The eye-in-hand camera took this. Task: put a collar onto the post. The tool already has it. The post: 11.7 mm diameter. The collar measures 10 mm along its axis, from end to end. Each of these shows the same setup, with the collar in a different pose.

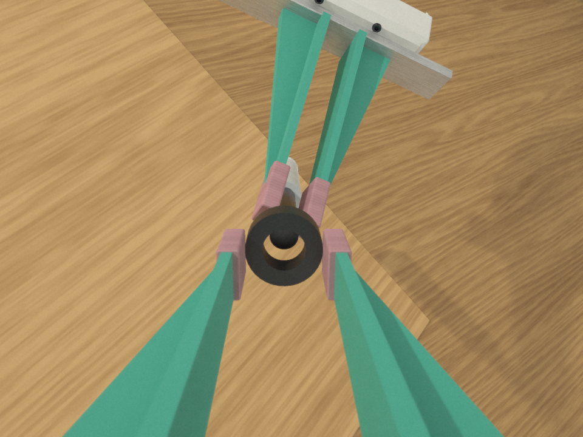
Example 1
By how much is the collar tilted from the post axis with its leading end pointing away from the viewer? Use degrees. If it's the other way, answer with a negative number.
0
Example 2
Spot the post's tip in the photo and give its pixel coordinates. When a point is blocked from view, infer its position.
[284, 235]

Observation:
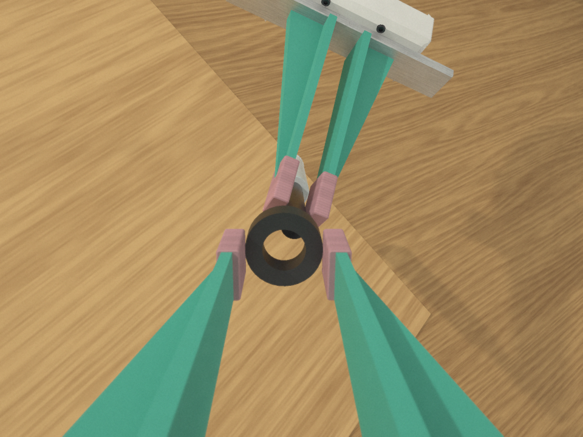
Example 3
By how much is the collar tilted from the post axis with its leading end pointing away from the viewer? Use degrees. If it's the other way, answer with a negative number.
0
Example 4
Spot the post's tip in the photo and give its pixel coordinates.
[294, 226]

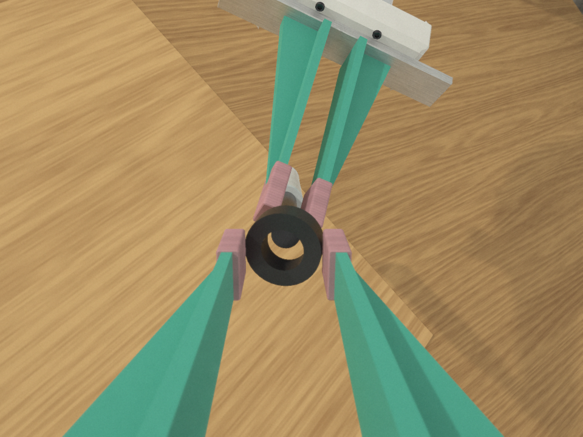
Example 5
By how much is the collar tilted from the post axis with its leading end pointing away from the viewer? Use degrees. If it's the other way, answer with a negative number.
-5
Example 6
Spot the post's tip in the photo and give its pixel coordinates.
[285, 234]

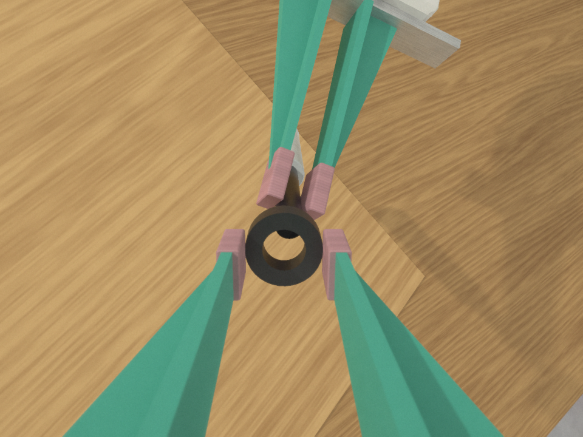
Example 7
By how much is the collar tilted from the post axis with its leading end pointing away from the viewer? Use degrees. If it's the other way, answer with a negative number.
8
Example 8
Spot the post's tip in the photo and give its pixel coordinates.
[289, 226]

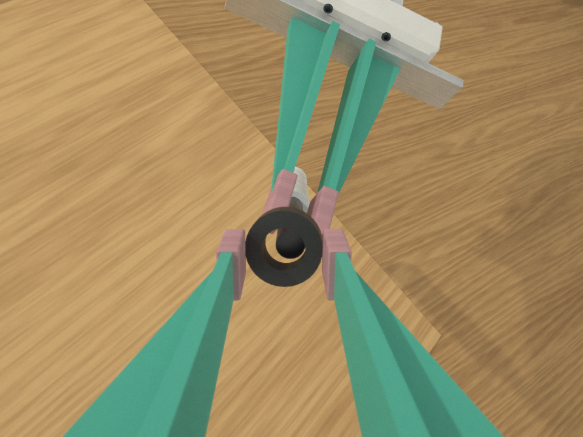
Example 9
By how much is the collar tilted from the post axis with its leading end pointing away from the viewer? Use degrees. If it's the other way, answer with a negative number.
5
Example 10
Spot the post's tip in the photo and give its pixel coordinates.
[290, 244]

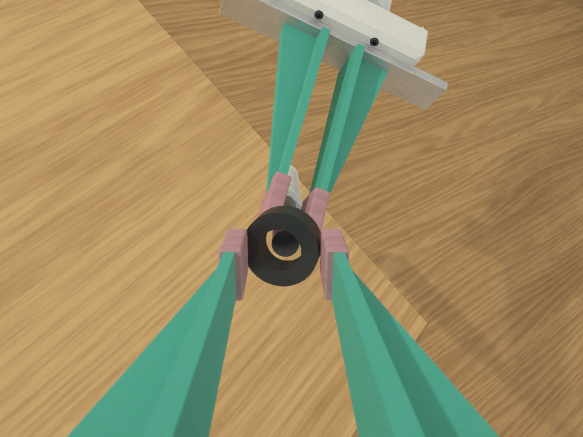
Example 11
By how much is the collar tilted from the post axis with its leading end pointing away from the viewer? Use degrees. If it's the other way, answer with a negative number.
0
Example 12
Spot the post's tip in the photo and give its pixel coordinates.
[285, 243]

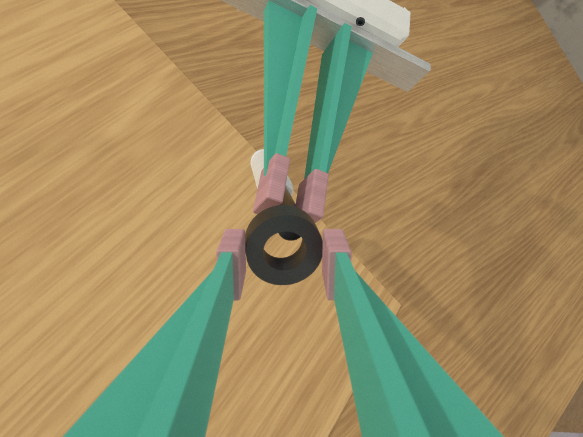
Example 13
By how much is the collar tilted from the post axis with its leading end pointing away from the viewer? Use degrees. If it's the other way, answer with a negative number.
-5
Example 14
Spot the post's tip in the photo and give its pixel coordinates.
[291, 227]

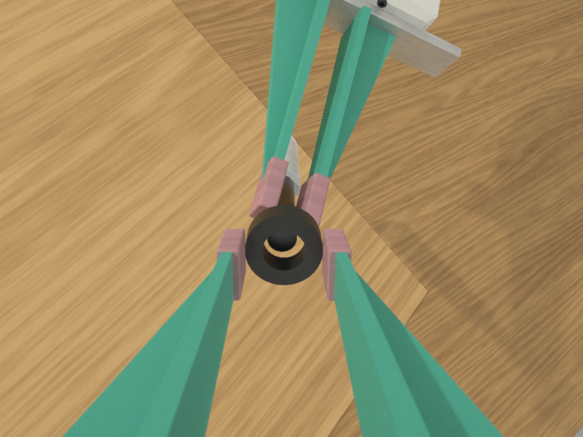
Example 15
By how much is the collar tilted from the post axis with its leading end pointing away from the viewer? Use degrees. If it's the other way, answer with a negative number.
0
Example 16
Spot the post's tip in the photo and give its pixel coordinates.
[282, 238]
